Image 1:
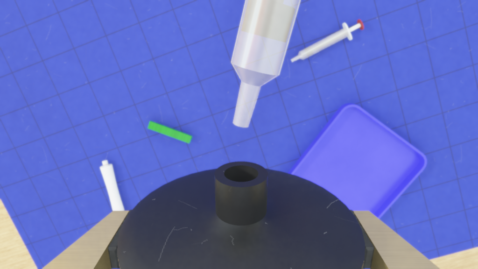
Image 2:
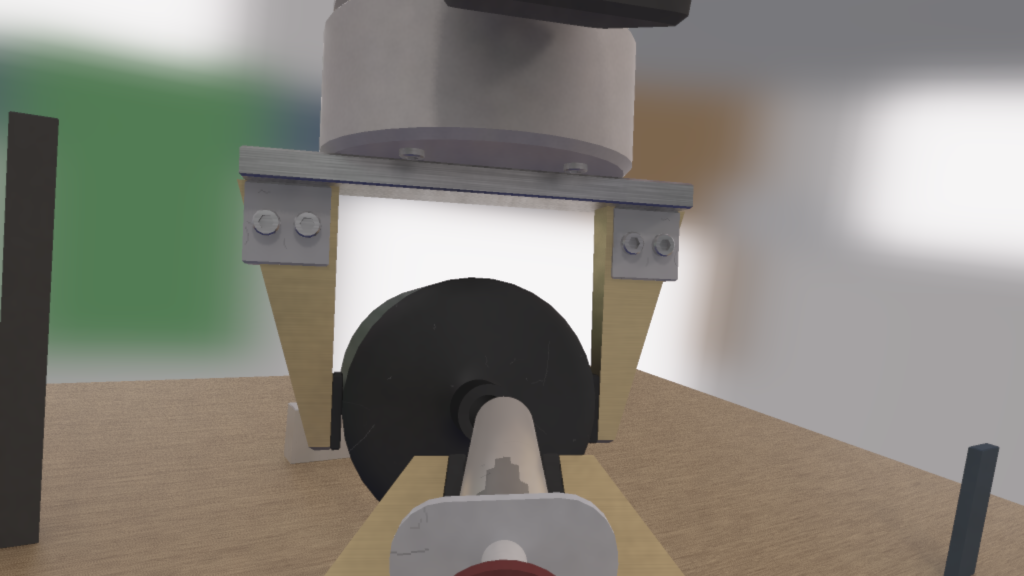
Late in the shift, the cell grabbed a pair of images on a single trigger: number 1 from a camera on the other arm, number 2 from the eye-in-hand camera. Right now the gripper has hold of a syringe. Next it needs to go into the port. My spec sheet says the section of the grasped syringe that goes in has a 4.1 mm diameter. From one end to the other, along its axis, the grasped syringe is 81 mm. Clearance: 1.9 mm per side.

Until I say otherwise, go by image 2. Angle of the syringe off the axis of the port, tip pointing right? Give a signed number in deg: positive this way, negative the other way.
14
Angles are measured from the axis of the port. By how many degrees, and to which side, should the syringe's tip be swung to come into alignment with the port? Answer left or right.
14 degrees, left
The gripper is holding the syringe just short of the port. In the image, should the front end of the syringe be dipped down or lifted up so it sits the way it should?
down
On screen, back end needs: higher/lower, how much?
Higher, 3°
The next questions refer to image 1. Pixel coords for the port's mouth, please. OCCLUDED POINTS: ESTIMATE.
(241, 173)
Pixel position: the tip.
(240, 124)
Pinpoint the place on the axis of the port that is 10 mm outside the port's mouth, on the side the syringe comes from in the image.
(241, 132)
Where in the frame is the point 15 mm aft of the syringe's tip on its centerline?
(259, 51)
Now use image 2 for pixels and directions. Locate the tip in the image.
(504, 412)
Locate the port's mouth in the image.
(487, 414)
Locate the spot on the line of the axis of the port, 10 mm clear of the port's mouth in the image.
(499, 422)
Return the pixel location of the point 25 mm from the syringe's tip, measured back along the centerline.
(504, 445)
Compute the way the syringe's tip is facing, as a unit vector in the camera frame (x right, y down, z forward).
[-0.02, -0.01, 1.00]
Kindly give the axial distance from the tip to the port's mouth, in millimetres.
13
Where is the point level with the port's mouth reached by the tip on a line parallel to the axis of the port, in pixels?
(488, 403)
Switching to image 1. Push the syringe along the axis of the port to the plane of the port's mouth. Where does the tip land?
(240, 178)
